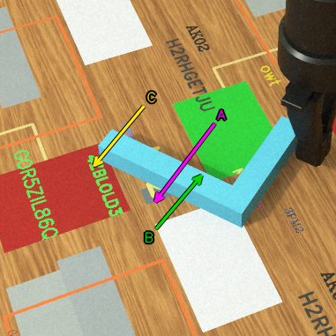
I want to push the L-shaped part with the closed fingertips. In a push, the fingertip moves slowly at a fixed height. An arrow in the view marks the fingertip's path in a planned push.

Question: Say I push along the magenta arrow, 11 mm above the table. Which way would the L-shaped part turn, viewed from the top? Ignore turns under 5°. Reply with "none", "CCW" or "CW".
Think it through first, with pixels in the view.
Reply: The push goes from [214, 124] to [155, 201].
In the view, it goes mostly down.
The center of mass is at [211, 171].
The push's line passes left of the center of mass.
Pushing down, left of the center of mass, turns it counterclockwise.
Answer: CCW
